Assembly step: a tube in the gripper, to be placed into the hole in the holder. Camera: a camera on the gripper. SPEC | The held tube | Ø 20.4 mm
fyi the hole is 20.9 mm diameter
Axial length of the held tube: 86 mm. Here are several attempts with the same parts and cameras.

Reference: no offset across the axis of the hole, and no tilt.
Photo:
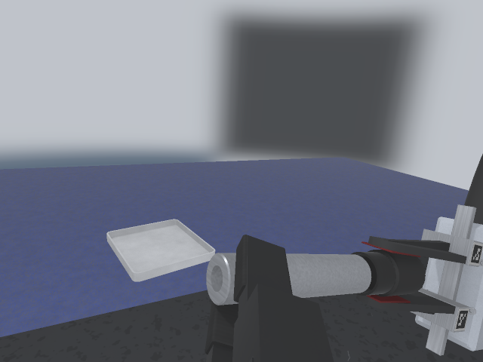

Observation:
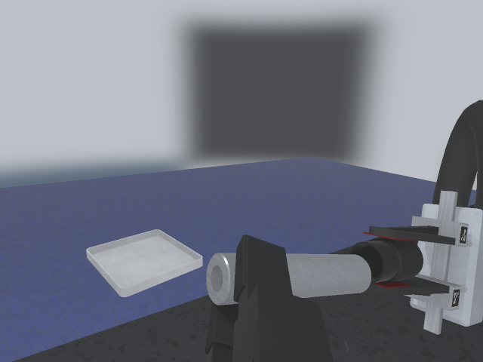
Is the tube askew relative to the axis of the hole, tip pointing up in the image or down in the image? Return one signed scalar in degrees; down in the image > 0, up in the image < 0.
4
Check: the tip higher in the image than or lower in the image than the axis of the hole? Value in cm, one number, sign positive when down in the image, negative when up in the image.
0.5
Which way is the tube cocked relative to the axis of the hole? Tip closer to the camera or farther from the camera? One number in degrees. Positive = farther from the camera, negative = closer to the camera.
-4
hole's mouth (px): (365, 262)
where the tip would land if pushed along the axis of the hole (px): (366, 271)

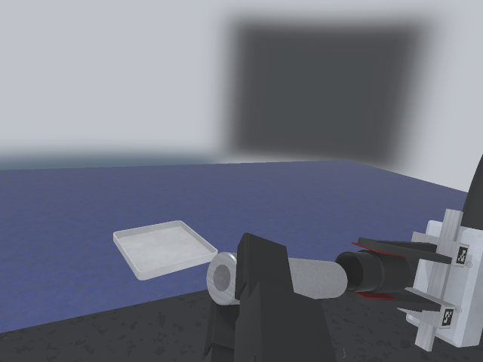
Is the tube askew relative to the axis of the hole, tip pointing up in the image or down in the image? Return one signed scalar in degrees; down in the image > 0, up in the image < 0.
1
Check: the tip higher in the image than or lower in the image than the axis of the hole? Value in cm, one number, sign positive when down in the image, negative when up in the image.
0.4
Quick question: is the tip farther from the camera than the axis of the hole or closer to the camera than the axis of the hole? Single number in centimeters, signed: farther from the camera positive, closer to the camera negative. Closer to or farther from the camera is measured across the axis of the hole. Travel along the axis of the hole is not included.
0.3
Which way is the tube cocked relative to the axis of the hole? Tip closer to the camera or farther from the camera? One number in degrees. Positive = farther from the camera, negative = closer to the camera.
14
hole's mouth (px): (348, 271)
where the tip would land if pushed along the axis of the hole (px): (344, 278)

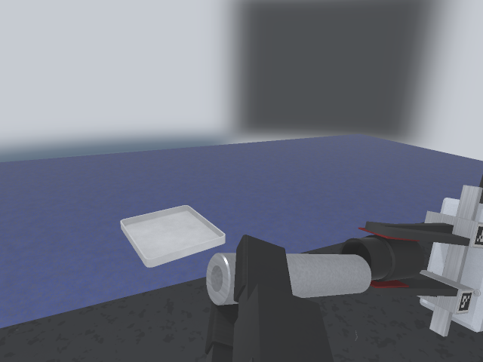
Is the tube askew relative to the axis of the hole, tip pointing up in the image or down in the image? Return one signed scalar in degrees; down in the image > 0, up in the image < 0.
3
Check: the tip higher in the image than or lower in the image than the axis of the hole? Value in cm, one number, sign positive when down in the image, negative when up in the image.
0.7
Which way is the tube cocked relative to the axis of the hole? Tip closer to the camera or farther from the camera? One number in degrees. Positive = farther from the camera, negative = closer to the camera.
4
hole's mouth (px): (355, 259)
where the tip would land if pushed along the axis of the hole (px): (356, 273)

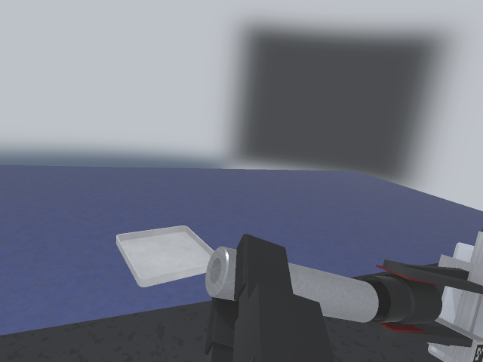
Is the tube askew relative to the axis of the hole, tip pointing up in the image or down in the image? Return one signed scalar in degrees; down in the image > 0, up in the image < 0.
8
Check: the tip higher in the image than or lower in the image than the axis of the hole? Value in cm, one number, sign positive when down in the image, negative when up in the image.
0.1
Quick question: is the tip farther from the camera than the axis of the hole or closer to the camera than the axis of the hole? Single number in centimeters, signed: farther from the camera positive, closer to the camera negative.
0.1
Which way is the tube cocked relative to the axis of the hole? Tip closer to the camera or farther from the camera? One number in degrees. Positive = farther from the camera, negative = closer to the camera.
-2
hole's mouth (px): (373, 298)
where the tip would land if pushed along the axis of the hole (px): (371, 301)

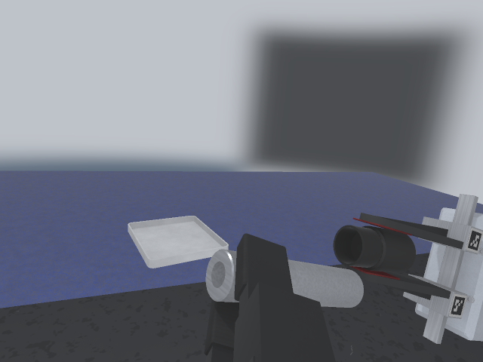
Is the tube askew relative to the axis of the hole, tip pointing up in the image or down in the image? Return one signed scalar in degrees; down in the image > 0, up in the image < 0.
3
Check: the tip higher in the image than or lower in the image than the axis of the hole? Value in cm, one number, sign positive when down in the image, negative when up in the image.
2.4
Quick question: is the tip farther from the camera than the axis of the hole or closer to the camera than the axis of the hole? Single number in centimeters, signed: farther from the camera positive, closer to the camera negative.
-0.1
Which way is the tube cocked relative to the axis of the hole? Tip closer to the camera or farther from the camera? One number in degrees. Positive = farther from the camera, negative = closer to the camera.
8
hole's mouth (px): (347, 245)
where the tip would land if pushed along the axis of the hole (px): (349, 288)

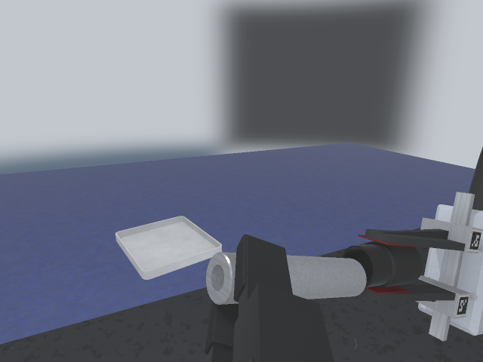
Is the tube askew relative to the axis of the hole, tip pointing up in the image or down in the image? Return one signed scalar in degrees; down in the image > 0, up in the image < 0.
4
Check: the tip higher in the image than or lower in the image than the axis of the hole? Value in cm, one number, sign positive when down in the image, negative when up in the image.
0.5
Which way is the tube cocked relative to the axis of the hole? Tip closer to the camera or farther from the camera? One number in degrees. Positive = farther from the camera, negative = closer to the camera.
5
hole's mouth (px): (357, 266)
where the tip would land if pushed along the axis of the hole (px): (357, 276)

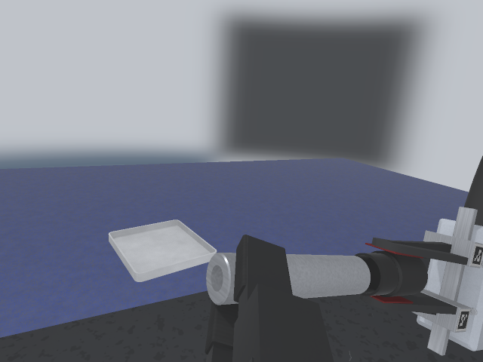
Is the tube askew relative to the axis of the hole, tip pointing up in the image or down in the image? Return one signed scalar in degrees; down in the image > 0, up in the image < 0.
0
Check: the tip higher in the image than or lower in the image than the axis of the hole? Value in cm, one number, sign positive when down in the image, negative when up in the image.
0.0
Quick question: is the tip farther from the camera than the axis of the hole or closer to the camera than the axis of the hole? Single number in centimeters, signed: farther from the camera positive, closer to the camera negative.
0.0
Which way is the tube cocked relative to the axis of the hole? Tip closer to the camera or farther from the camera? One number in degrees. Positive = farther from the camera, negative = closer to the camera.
0
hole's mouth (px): (363, 274)
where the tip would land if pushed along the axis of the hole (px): (364, 274)
